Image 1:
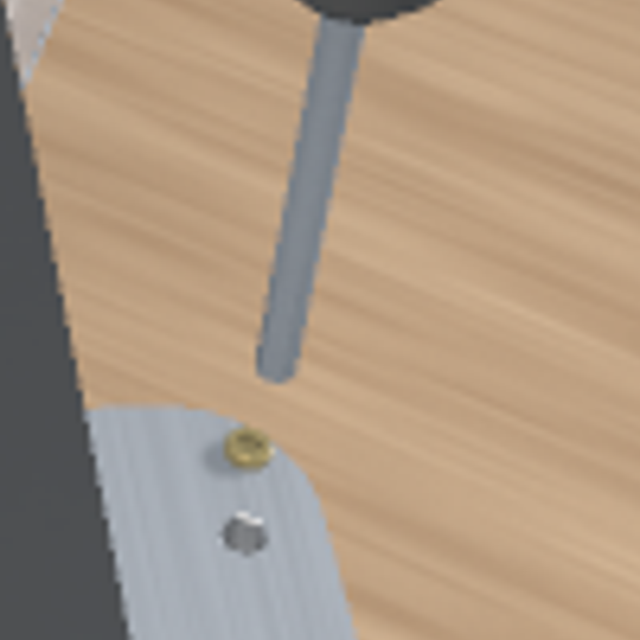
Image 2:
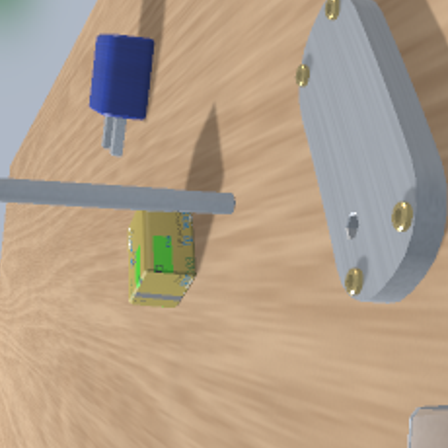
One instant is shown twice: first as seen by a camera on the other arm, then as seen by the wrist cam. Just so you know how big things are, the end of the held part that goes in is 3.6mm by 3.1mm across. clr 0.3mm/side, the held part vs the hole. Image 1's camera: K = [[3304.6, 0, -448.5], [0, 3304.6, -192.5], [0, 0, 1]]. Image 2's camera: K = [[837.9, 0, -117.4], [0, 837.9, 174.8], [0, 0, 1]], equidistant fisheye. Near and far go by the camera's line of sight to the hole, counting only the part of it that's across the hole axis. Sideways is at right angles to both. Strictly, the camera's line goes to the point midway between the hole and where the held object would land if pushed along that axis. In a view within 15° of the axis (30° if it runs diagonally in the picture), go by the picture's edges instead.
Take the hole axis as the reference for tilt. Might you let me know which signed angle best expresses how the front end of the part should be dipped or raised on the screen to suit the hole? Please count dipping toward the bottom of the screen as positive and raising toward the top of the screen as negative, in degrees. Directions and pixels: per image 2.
+3°
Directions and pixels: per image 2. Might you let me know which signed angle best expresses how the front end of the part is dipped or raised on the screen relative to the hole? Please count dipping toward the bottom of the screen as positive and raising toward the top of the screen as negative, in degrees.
-3°
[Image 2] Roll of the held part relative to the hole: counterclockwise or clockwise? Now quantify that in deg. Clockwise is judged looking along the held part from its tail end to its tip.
Can't tell exactly from this view: probably between 29° clockwise and 8° counterclockwise. A closer look or another angle would help.
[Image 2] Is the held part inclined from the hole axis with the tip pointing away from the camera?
Yes
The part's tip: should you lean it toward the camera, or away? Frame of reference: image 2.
toward
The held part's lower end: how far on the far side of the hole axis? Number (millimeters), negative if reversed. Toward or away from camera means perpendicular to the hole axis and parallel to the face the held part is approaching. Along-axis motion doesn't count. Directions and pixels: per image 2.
-1
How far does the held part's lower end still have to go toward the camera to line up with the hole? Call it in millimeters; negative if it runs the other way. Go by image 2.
-1
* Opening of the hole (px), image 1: (243, 534)
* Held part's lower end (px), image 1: (274, 371)
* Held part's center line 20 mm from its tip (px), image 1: (309, 190)
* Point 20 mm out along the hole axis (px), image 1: (284, 381)
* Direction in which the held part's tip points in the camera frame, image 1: [-0.02, 0.83, 0.56]
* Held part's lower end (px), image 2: (231, 204)
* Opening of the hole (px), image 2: (352, 226)
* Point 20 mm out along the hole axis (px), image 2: (241, 214)
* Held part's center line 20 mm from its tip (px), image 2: (109, 196)
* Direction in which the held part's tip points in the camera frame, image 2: [1.00, 0.06, -0.02]
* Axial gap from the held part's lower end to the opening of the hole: 22 mm
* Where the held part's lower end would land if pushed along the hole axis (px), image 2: (354, 217)
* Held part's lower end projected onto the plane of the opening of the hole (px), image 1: (229, 540)
